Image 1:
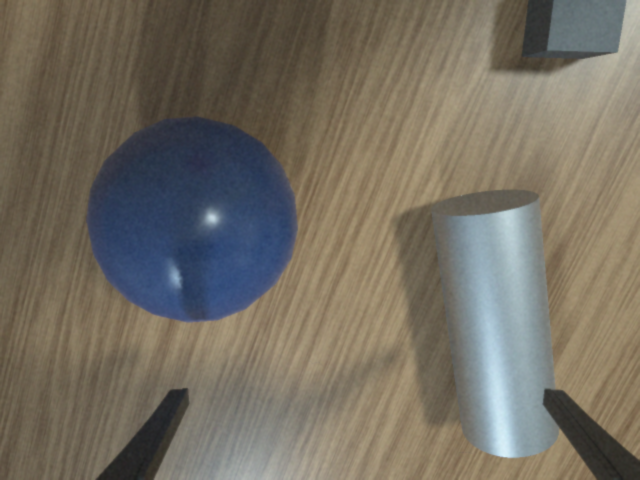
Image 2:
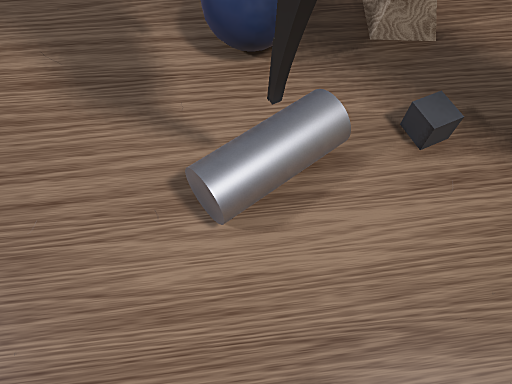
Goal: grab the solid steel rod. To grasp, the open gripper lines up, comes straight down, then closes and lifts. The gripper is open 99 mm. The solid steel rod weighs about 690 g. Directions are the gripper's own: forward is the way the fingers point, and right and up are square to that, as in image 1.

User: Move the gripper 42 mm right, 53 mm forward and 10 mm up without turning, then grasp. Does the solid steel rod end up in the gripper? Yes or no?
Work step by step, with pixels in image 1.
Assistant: Open fingertips: (336, 295) and (601, 294)
Their height above the table: 11 mm
Way in: clear.
The fingers overlap it by 24 mm from their tips.
Width at the pads: 36 mm
Once gripped, the pads press on it about 10° from head-on.
Weight: about 690 g
Center of mass: (496, 320), 8 mm horizontally from the middle of where it's gripped
The pads can hold that.
Answer: Yes
